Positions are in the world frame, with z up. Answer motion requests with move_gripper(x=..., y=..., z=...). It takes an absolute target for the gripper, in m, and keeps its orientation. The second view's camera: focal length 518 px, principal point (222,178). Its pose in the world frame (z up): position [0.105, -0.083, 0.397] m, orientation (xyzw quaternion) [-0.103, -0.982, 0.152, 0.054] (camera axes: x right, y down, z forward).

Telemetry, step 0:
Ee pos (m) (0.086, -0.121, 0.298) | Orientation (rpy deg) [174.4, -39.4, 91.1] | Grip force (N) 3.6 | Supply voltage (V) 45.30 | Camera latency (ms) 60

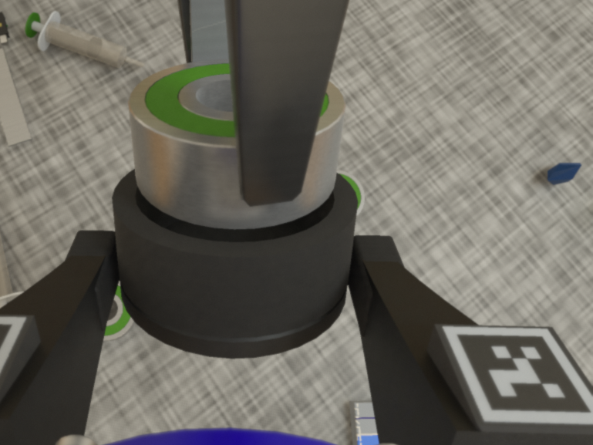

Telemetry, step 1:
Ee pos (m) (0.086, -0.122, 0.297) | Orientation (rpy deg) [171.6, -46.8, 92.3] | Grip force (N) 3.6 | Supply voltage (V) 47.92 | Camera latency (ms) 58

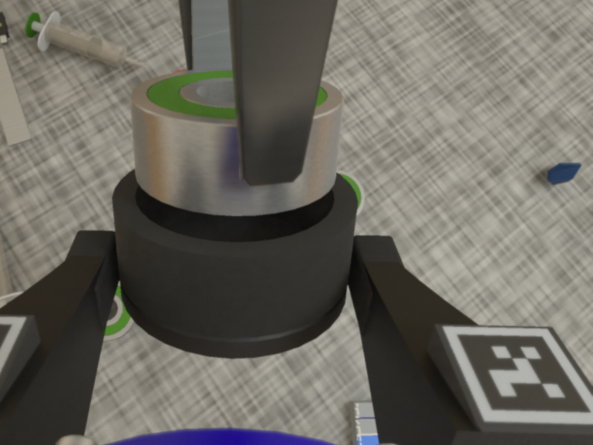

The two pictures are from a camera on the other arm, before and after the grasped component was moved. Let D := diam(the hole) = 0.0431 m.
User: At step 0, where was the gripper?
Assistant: (0.086, -0.121, 0.298)

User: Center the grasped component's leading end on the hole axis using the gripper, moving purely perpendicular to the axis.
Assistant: move_gripper(x=0.086, y=-0.122, z=0.297)

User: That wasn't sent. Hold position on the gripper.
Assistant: move_gripper(x=0.086, y=-0.122, z=0.297)
